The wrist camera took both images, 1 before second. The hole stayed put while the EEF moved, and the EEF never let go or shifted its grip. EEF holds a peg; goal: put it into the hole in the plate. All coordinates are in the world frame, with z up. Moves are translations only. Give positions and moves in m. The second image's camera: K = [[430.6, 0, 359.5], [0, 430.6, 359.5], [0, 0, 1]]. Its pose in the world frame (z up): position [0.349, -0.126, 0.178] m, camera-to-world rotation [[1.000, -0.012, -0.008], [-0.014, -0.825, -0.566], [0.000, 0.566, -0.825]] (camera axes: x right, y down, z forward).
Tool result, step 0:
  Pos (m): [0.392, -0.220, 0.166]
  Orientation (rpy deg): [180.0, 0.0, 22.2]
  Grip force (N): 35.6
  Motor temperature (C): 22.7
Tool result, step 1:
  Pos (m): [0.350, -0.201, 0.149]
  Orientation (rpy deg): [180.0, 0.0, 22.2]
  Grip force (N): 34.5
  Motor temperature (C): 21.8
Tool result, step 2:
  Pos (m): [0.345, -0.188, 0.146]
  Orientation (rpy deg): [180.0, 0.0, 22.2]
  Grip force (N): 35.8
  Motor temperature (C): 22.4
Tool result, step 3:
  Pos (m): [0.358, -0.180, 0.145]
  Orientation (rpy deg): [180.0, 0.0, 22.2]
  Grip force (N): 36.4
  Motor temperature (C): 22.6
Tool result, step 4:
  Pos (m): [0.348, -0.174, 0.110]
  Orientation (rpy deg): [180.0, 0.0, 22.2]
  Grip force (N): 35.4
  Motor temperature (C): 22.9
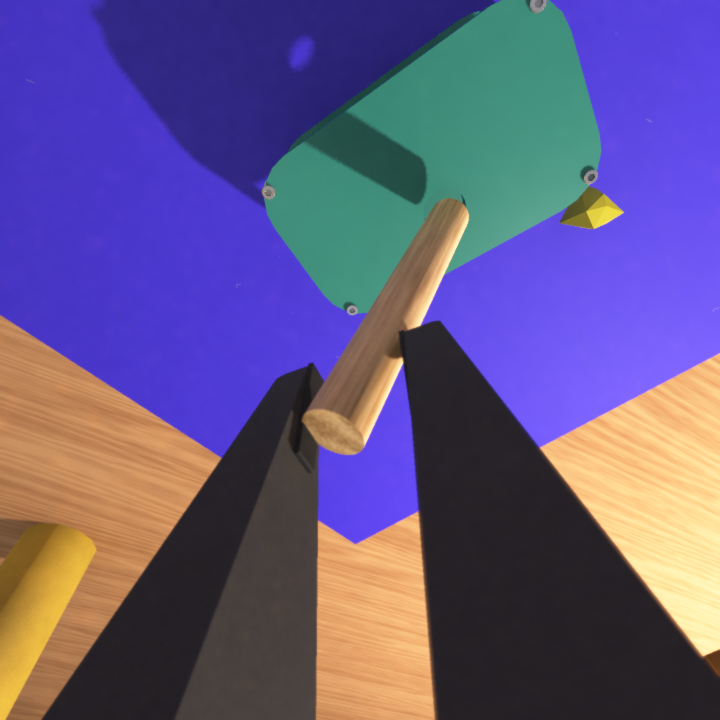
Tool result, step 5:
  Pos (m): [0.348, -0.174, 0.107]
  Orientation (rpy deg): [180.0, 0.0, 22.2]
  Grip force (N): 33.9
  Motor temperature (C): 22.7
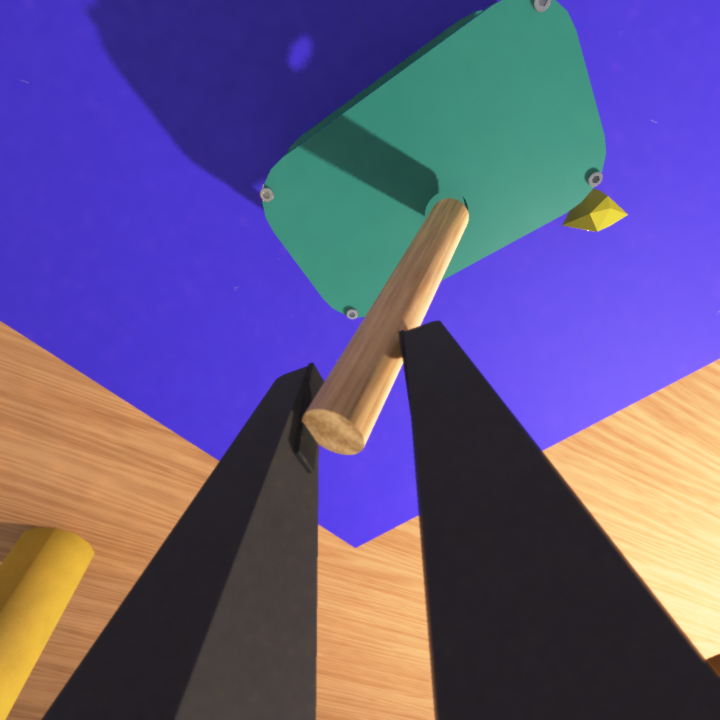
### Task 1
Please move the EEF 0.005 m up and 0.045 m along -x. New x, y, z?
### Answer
[0.303, -0.174, 0.112]
